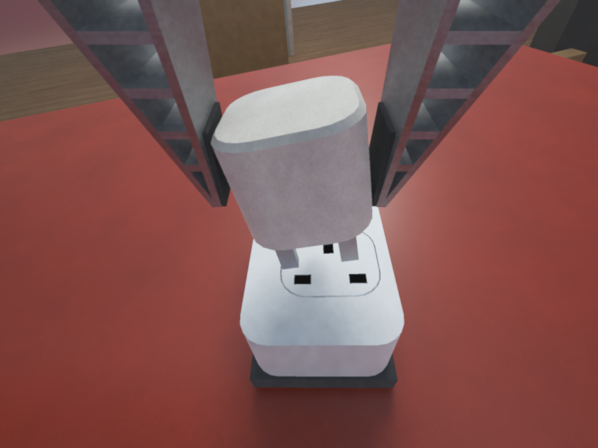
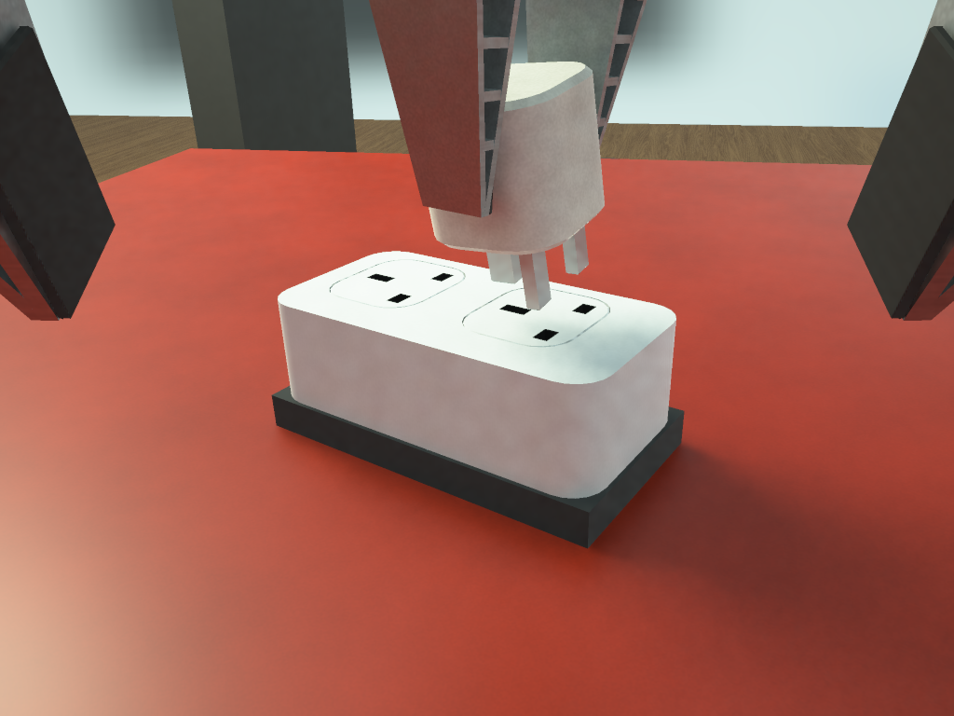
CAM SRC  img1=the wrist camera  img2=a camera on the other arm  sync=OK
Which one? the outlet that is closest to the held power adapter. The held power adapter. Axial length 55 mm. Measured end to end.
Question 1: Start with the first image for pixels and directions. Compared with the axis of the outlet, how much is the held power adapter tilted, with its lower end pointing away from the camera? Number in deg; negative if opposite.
-4
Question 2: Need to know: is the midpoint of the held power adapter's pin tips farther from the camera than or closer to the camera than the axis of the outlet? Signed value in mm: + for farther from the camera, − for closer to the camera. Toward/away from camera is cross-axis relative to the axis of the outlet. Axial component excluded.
0.0
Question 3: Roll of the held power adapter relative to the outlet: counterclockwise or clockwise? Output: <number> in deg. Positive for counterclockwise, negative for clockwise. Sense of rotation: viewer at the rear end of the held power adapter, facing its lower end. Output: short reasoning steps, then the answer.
Across its lower end, its midline runs from (284, 247) to (354, 238)
Matched to the outlet, that would run from (284, 247) to (355, 238)
So it's rolled about 1° counterclockwise
=> 1
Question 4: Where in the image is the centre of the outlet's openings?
(328, 259)
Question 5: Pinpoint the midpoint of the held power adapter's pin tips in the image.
(318, 243)
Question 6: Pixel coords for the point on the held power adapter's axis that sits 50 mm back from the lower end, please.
(290, 122)
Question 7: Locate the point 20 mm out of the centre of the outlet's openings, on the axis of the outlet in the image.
(329, 227)
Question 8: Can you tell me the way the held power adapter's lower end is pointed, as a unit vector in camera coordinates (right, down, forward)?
[0.21, 0.73, 0.65]
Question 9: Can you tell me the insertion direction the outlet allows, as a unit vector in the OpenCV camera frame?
[0.07, 0.69, 0.72]
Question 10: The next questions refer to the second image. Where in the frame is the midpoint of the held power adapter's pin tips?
(529, 283)
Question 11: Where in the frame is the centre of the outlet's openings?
(537, 314)
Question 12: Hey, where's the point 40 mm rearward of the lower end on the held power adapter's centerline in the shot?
(508, 142)
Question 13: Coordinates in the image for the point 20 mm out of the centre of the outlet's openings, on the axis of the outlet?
(537, 248)
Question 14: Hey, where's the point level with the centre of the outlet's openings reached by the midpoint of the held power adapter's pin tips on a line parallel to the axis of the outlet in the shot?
(529, 319)
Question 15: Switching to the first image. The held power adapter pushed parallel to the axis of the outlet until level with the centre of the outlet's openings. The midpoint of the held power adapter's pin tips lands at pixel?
(319, 259)
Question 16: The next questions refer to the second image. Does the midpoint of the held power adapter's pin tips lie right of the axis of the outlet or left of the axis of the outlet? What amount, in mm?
left, 2.2 mm
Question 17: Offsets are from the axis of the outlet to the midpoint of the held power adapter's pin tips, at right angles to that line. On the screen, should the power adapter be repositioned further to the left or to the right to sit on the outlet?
It should be repositioned further to the right.
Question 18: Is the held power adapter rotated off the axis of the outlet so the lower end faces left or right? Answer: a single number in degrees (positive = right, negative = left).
8
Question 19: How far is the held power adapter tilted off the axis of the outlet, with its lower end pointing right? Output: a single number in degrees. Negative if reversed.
8
